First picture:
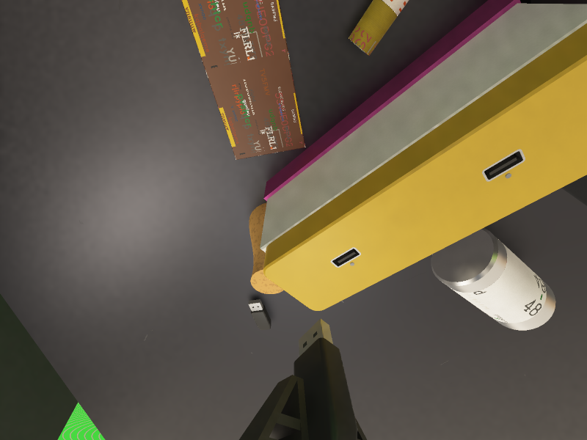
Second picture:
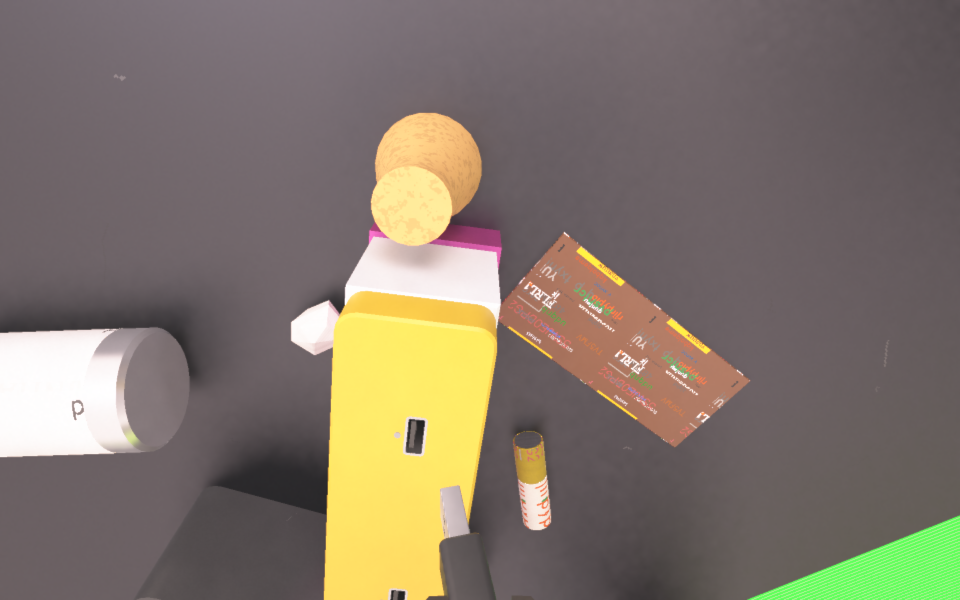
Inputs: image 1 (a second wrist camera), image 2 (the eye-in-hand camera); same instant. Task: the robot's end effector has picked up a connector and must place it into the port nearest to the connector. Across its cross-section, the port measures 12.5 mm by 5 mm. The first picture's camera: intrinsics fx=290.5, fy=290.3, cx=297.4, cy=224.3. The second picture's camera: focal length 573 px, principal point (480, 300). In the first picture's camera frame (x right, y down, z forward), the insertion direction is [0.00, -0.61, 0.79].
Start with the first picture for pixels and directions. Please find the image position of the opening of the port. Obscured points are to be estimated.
(345, 257)
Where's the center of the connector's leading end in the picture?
(313, 332)
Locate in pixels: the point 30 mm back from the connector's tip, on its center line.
(322, 405)
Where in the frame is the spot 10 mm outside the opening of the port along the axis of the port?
(348, 273)
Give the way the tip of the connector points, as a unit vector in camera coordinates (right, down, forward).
[-0.02, -0.29, 0.96]
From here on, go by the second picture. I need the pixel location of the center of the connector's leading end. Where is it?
(449, 500)
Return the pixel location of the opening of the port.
(415, 436)
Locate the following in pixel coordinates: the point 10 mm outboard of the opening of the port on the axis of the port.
(411, 458)
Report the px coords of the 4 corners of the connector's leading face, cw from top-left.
(439, 487), (459, 484), (459, 512), (440, 516)
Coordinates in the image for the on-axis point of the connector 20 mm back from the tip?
(467, 588)
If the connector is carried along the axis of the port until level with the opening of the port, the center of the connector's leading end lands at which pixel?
(456, 405)
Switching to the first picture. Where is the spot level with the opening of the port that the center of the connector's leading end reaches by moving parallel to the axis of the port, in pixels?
(310, 258)
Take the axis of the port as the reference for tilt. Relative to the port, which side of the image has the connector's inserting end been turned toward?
Left
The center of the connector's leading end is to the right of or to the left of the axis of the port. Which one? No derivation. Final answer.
Left
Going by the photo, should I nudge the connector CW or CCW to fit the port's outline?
Nudge it 8° CW.
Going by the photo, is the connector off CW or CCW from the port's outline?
It's off 8° CCW.
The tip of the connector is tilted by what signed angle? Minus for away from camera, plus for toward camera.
-21°
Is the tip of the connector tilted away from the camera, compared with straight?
Yes
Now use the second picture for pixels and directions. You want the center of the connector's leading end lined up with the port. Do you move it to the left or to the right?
Left
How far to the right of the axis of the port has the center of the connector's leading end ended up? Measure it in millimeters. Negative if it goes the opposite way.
10.8
